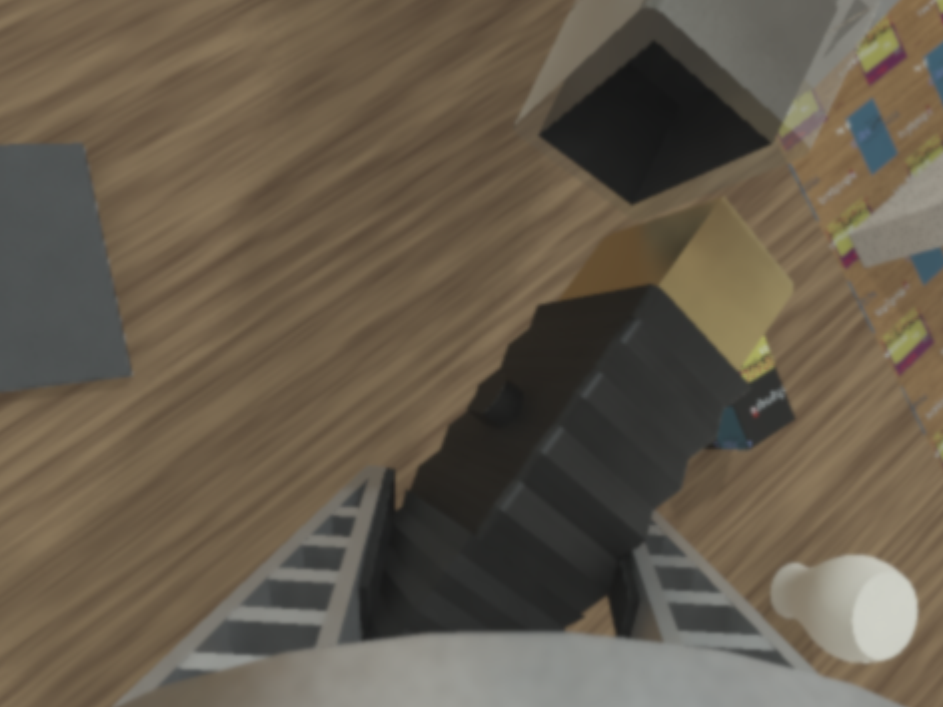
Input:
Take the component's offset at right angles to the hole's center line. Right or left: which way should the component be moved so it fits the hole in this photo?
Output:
left
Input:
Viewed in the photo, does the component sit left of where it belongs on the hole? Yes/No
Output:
No
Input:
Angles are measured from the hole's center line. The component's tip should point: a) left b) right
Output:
a
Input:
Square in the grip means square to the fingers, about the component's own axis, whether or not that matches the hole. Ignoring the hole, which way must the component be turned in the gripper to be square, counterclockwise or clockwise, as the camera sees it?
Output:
It must be turned counterclockwise in the gripper.
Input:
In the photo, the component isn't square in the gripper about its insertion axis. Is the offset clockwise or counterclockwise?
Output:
Clockwise
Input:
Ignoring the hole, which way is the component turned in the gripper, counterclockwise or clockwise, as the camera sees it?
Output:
It's turned clockwise in the gripper.
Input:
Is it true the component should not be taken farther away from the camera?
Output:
Yes
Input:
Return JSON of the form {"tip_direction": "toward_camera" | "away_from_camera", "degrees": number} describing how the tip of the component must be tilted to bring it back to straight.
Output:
{"tip_direction": "toward_camera", "degrees": 5}
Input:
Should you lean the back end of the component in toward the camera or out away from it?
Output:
away
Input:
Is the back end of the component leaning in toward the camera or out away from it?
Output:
toward
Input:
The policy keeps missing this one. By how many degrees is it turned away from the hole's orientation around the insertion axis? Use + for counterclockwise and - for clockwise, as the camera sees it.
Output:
-2°
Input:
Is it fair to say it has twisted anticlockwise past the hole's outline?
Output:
No
